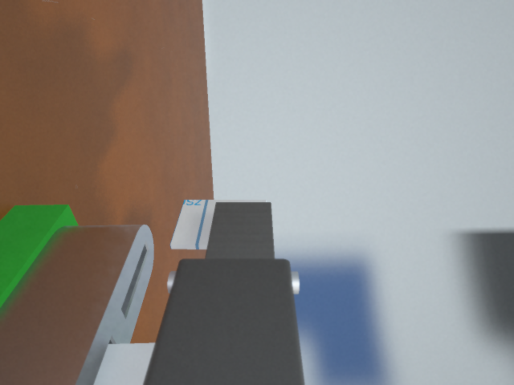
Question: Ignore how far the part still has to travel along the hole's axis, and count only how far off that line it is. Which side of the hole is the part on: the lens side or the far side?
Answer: the far side

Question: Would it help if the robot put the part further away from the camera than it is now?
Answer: No

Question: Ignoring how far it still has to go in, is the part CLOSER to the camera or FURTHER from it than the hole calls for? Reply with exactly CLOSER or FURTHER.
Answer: FURTHER

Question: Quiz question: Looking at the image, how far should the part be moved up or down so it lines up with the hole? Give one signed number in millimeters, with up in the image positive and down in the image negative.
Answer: -17.9 mm

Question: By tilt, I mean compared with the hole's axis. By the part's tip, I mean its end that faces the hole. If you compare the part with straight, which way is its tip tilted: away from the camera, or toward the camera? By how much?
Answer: Away from the camera, 2 degrees
